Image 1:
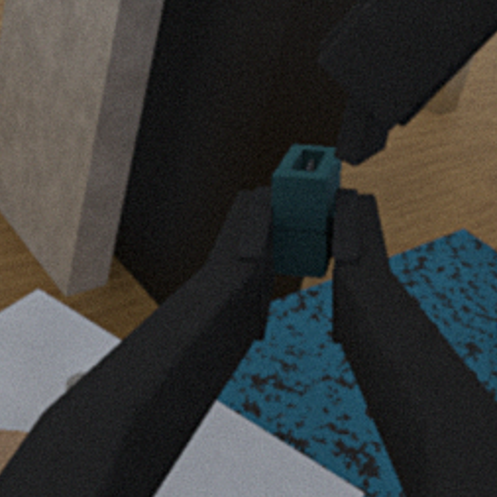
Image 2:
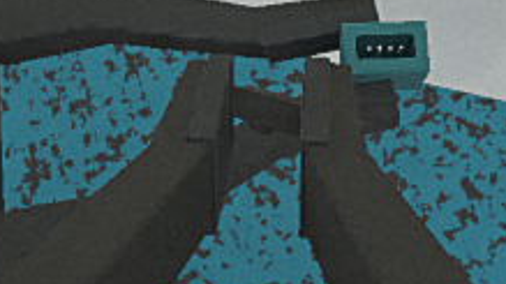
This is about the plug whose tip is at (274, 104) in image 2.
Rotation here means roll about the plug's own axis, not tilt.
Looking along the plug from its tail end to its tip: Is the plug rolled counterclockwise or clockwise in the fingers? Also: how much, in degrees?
14° clockwise

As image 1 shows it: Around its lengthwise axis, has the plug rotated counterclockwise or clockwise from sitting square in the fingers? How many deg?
14° clockwise
